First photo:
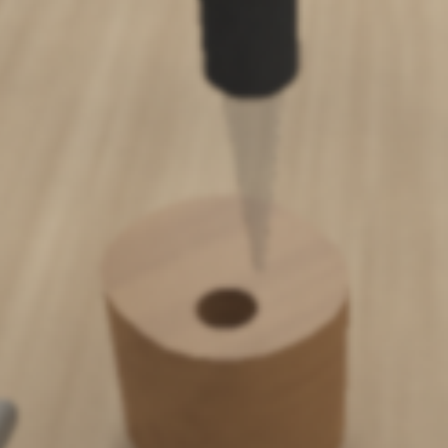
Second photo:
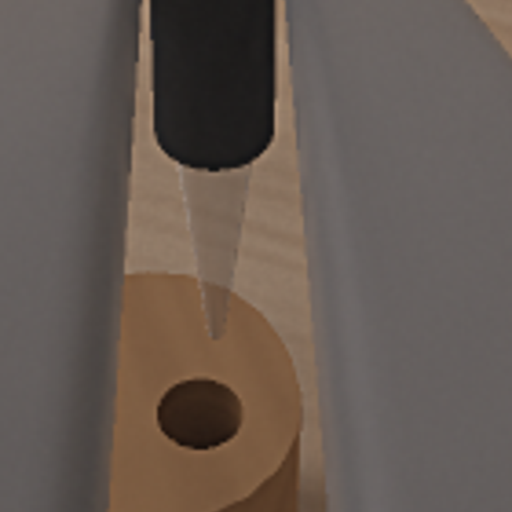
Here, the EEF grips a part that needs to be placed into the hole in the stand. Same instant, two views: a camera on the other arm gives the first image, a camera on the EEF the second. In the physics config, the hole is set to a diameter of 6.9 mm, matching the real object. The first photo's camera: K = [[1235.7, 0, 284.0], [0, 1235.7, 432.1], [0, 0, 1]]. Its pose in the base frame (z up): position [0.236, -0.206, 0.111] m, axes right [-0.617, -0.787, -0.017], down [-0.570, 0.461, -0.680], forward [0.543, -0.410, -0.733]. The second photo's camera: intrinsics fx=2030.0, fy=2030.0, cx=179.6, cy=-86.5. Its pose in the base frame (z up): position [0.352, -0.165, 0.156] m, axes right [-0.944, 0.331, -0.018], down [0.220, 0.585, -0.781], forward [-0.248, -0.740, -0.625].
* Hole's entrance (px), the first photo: (226, 308)
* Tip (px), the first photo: (259, 268)
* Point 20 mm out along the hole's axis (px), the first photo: (215, 149)
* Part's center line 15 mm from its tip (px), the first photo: (254, 145)
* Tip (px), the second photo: (216, 333)
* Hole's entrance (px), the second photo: (200, 413)
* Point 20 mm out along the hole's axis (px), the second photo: (197, 243)
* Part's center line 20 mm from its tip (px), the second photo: (214, 156)
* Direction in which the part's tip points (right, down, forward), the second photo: [0.02, 0.78, 0.62]
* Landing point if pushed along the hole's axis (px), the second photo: (216, 378)
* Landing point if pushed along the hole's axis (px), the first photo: (260, 309)
